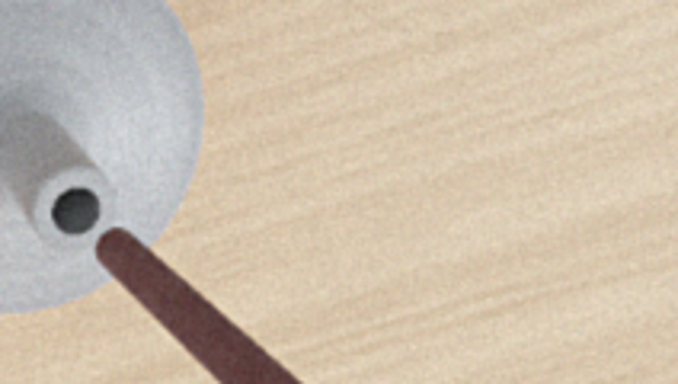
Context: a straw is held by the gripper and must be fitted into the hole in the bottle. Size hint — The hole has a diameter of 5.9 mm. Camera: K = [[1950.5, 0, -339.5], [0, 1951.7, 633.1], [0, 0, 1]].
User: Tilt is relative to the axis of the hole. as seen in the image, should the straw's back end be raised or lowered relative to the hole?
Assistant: it should be lowered.

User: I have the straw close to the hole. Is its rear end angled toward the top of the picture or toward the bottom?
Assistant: Top

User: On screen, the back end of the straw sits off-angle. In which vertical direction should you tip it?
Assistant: Down

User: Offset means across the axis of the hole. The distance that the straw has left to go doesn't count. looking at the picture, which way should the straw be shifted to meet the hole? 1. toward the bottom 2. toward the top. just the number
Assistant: 1

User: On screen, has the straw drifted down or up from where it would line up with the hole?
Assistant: Up
